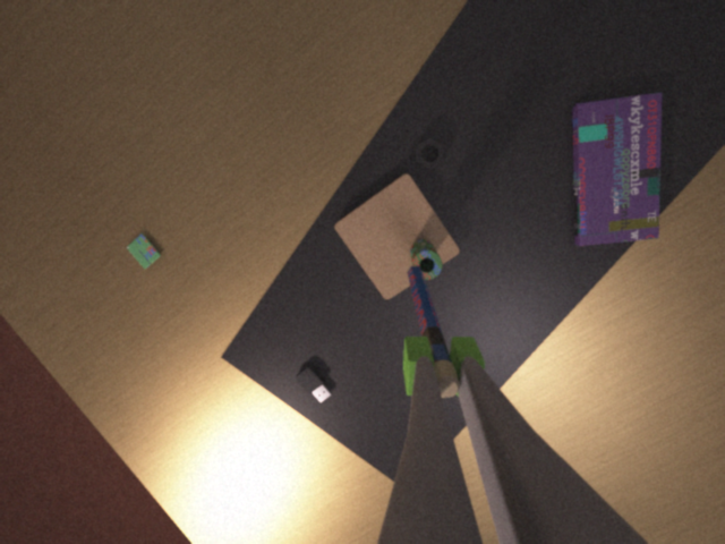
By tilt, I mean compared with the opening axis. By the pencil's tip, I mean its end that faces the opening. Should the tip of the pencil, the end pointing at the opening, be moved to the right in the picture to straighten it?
Yes
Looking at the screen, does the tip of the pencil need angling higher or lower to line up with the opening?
Lower
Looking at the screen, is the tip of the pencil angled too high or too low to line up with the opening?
Too high
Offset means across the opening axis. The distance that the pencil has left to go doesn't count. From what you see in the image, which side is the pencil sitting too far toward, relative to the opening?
The left
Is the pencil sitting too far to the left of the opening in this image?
Yes
